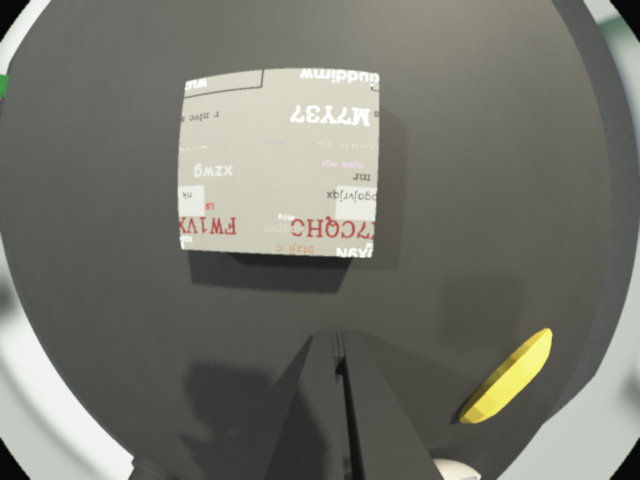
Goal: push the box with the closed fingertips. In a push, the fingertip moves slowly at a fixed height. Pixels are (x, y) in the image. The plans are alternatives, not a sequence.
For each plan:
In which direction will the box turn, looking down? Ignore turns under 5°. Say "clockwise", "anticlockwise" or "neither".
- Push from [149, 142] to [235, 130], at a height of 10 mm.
clockwise
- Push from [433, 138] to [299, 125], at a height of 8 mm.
anticlockwise
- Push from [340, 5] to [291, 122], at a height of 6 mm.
neither
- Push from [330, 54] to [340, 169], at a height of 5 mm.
clockwise
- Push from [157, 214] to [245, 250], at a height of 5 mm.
anticlockwise
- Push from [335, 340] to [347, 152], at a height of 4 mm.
anticlockwise
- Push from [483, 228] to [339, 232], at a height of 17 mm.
clockwise
